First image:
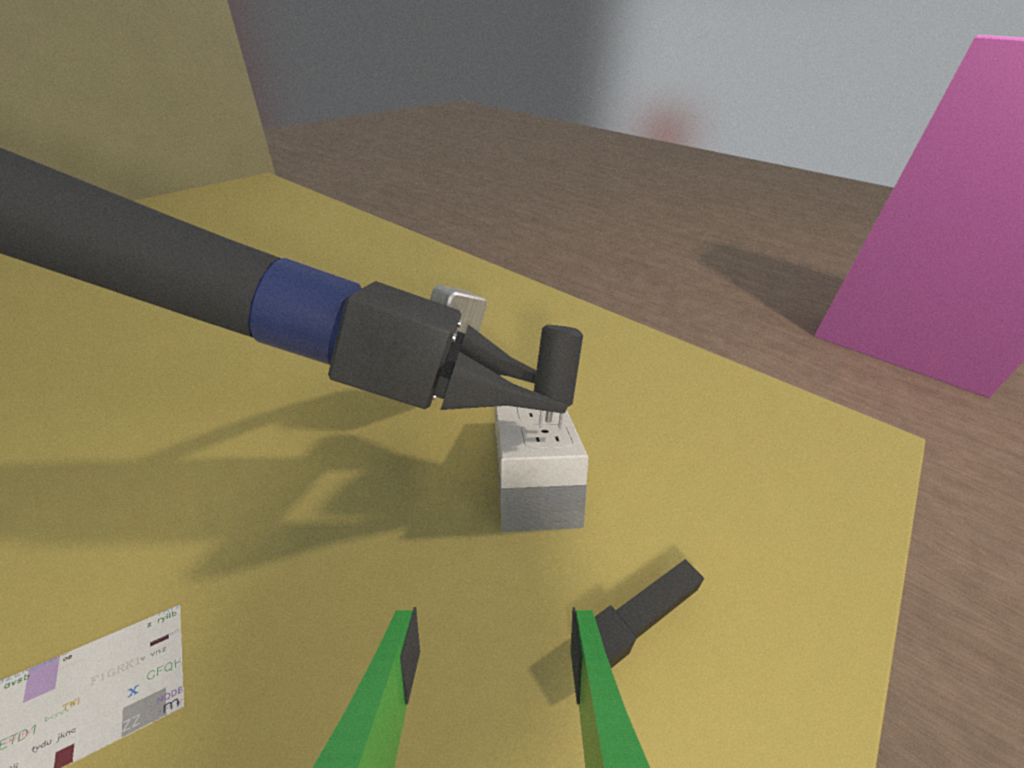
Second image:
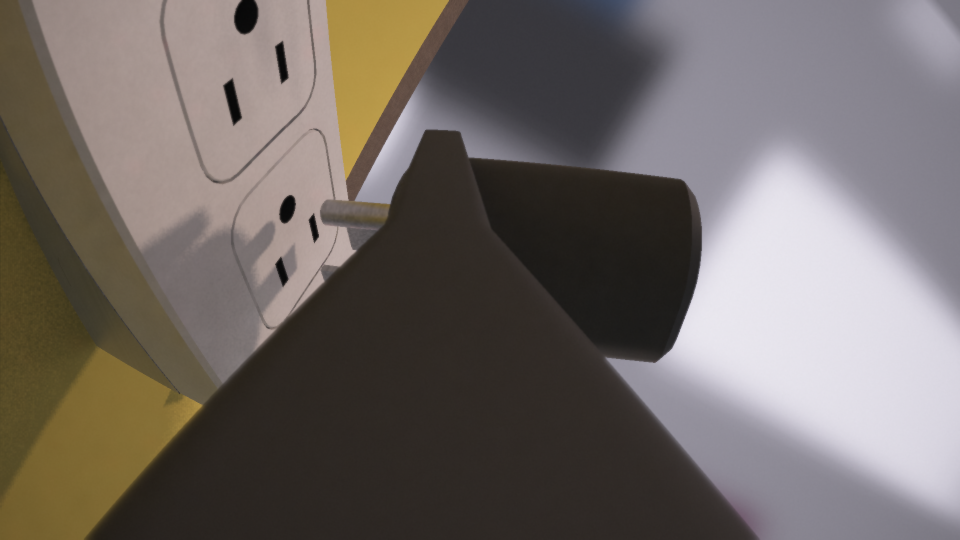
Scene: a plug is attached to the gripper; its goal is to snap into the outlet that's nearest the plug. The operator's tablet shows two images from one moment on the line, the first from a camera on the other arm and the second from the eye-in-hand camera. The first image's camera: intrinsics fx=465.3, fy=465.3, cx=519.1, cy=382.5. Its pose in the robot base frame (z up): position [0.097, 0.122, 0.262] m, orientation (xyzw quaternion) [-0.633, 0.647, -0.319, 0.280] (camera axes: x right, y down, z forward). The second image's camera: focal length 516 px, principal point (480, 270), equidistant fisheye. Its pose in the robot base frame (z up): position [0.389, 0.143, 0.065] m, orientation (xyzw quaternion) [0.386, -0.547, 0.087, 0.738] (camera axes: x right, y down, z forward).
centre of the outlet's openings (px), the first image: (546, 435)
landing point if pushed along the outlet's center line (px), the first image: (548, 435)
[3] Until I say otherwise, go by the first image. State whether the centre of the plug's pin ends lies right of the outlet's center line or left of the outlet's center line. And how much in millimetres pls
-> 1.5 mm right
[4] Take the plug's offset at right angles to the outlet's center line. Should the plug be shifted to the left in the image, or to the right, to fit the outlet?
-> It should be shifted to the left.
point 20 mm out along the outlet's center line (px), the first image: (547, 407)
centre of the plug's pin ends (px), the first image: (548, 424)
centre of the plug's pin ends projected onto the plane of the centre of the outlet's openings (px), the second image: (297, 226)
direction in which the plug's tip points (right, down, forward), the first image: [-0.12, 0.97, 0.23]
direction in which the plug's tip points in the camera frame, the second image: [-0.98, -0.11, 0.16]
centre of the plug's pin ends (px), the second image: (331, 236)
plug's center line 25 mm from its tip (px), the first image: (554, 387)
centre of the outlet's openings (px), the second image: (293, 231)
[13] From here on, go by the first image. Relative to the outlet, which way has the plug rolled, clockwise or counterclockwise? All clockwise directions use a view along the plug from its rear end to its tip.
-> clockwise
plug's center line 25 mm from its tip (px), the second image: (459, 250)
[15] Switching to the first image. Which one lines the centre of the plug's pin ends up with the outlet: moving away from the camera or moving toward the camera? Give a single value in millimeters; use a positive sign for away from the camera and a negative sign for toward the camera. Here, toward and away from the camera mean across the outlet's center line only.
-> -0.3
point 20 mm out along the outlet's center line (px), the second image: (385, 259)
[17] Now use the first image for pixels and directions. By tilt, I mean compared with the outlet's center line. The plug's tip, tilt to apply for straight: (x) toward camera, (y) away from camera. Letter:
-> y
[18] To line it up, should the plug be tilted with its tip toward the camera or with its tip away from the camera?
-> Tilt it 8° with its tip away from the camera.
